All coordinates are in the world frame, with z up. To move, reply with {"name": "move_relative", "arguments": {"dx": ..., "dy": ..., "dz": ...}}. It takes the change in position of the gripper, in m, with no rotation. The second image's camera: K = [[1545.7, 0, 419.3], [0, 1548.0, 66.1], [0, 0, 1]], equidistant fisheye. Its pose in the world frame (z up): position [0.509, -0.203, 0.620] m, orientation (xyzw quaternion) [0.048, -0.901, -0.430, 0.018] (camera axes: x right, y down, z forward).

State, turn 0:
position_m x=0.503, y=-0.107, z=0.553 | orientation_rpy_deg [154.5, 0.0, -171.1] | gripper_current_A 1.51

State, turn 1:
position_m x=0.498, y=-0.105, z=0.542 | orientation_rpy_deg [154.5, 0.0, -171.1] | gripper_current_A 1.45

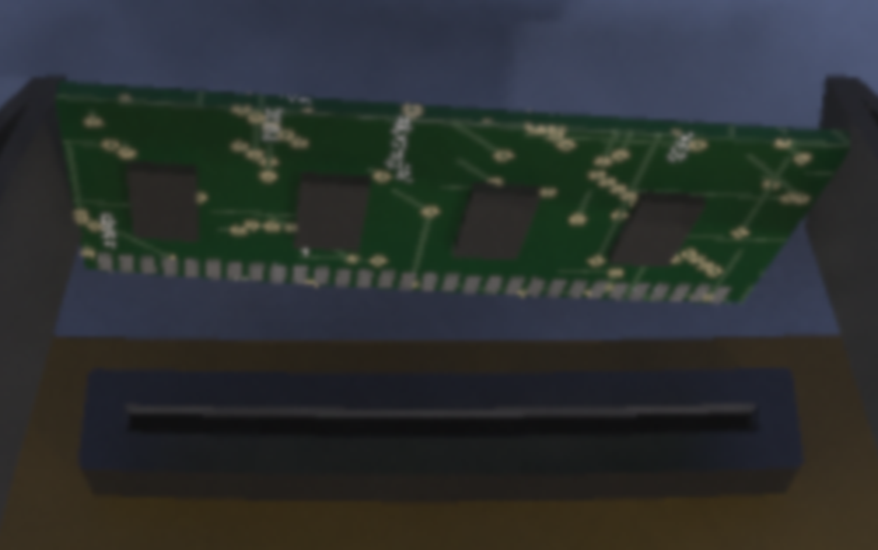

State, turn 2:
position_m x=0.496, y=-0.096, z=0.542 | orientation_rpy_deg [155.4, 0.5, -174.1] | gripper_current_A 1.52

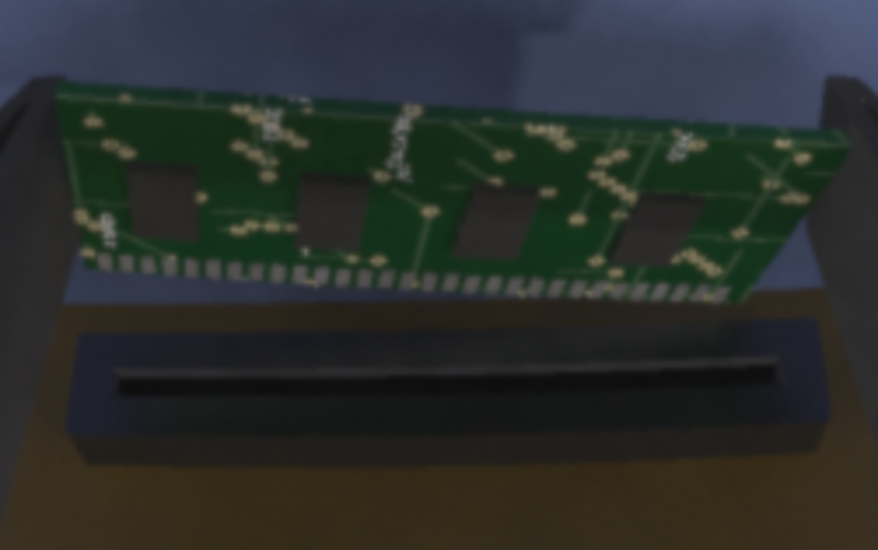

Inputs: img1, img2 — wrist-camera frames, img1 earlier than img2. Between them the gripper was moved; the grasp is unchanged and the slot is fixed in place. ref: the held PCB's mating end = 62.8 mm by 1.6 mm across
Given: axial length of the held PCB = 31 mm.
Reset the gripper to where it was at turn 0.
{"name": "move_relative", "arguments": {"dx": 0.007, "dy": -0.011, "dz": 0.011}}
